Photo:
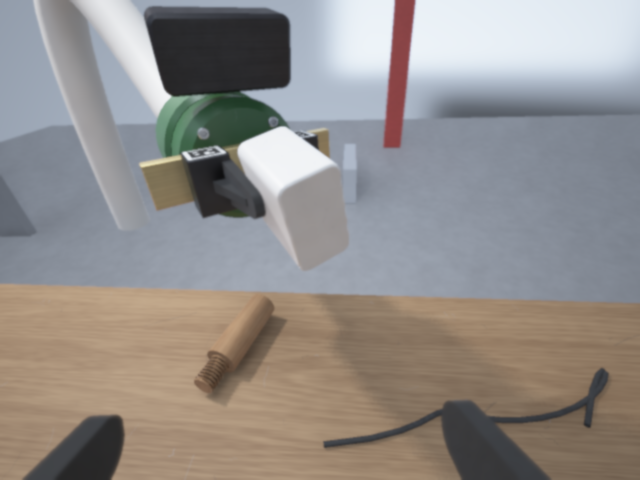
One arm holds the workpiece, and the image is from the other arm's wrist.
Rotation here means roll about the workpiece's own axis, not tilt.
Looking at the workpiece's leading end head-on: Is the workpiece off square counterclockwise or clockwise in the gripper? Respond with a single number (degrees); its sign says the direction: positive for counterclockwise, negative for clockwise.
12
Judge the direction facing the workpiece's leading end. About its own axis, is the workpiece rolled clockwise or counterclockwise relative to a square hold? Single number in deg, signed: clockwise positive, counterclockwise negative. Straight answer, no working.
-12
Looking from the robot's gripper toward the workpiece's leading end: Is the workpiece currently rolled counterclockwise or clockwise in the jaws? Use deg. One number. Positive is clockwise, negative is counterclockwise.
12
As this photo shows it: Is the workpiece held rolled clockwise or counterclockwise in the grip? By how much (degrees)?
12° counterclockwise
